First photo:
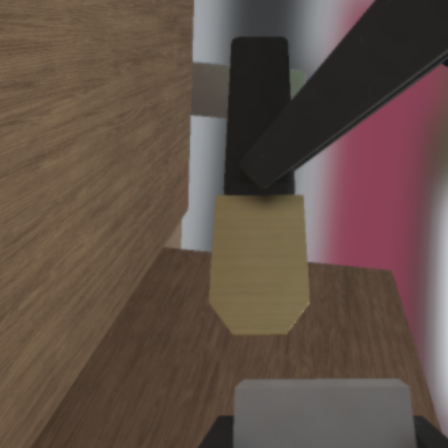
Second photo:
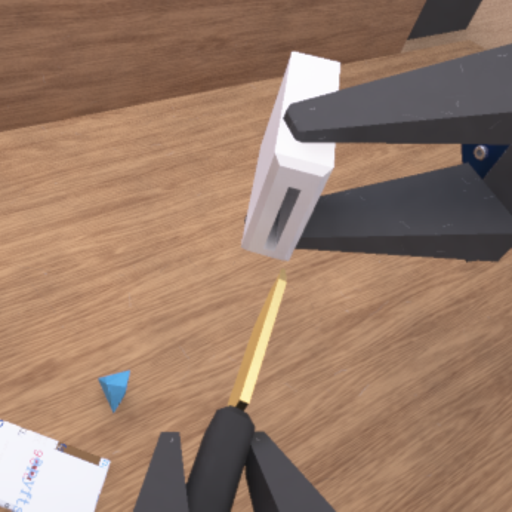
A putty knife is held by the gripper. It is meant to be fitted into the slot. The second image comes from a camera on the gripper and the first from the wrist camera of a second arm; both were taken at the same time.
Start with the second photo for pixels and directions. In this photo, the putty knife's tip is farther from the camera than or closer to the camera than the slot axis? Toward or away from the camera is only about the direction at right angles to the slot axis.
Farther
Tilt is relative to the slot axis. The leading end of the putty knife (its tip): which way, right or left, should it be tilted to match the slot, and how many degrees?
Left, 8°
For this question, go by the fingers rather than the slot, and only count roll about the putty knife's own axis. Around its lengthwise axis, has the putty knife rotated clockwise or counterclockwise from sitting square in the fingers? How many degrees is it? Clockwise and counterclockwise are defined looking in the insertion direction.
8 degrees clockwise
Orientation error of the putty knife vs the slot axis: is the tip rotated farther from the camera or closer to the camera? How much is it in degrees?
1 degree farther
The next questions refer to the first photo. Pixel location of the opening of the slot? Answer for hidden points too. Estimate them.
(311, 381)
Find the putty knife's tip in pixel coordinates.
(259, 335)
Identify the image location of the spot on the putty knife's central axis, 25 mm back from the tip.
(259, 241)
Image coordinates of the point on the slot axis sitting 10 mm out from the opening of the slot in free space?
(309, 336)
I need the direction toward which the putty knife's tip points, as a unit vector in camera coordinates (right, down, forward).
[0.01, 0.80, -0.60]
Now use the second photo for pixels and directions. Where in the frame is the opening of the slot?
(280, 221)
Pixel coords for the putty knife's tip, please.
(276, 281)
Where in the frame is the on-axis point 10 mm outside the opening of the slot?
(276, 251)
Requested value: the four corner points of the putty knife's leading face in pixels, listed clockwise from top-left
(281, 268), (285, 269), (272, 294), (268, 293)
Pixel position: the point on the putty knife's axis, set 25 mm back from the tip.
(249, 365)
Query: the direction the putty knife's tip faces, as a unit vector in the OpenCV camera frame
[0.40, -0.63, 0.66]
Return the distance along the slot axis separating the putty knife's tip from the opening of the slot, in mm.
10
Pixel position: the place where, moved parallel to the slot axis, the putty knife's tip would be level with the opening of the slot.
(281, 251)
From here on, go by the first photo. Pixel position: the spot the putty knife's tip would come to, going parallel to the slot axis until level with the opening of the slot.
(259, 380)
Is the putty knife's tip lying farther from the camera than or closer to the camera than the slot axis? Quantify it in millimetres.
4 mm closer
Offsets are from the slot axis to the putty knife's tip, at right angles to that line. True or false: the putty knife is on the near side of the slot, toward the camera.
True
